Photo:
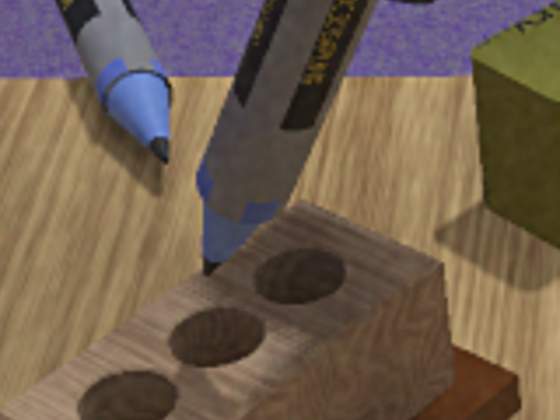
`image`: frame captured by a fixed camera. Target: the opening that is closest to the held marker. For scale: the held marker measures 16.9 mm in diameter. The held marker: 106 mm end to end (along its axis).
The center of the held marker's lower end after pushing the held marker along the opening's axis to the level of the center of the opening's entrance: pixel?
(218, 337)

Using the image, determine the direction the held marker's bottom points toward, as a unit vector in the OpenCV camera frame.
[-0.41, 0.57, 0.71]

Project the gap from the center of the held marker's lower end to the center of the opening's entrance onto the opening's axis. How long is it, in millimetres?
16 mm

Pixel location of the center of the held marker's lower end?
(206, 272)

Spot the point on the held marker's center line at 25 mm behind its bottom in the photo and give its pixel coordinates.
(239, 194)

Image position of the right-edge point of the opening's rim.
(264, 326)

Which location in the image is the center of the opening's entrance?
(216, 335)

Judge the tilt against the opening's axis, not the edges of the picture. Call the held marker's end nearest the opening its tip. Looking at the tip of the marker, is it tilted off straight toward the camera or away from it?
Away

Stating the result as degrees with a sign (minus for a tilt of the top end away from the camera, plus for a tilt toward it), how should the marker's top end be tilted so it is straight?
-21°

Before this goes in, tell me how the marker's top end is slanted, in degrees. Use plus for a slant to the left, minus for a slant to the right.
-18°

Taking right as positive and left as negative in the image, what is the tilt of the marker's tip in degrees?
-18°

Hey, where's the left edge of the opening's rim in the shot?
(167, 343)
